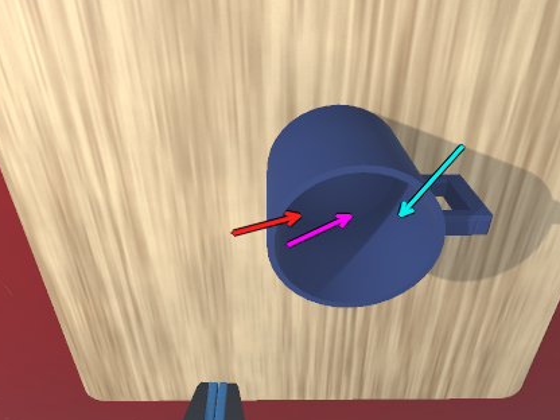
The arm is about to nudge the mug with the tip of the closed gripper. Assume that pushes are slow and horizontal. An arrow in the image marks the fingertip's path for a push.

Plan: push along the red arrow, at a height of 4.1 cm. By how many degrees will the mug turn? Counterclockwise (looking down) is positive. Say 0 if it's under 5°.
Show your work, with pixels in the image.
The push goes from [234, 232] to [298, 215].
In the image, it goes mostly right.
The center of mass is at [351, 194]. Projected to the push's height, it's at [354, 203].
The push's line passes through the center of mass.
Pushing right, through the center of mass, slides it with almost no turn.
Answer: 0
